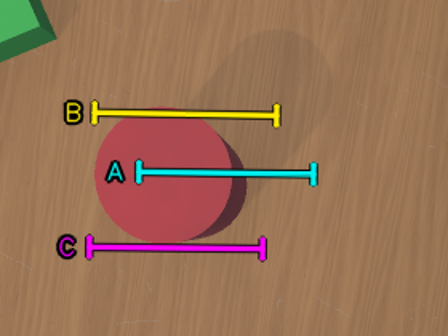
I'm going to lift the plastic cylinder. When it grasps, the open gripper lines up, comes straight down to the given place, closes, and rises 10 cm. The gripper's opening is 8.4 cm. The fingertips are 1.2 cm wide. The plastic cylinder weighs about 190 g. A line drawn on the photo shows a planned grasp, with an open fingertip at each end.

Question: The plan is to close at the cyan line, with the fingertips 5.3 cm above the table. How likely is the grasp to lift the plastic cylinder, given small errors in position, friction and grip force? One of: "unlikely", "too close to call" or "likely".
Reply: unlikely
